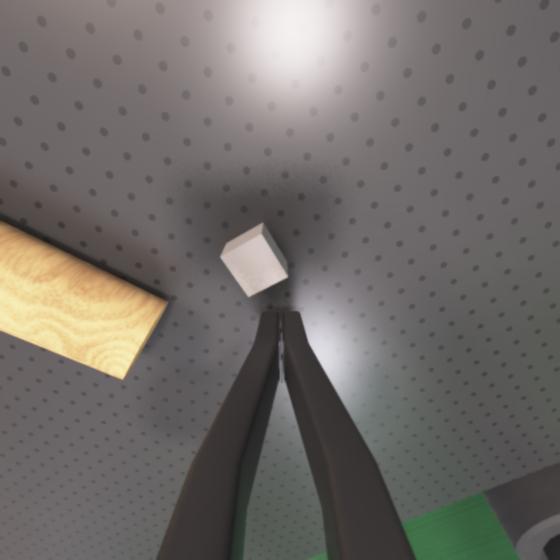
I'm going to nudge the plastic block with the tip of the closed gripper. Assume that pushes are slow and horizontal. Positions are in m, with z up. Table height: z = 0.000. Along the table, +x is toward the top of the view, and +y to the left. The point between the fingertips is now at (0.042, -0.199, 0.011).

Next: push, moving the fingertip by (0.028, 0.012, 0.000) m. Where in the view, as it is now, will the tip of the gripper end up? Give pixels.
(255, 281)

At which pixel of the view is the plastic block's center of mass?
(255, 259)

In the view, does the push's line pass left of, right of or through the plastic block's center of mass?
Left of it

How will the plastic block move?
It slides, and turns clockwise by about 30° (seen from above).

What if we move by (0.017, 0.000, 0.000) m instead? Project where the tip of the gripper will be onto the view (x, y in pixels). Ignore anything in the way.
(281, 301)

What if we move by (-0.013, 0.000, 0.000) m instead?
(280, 351)
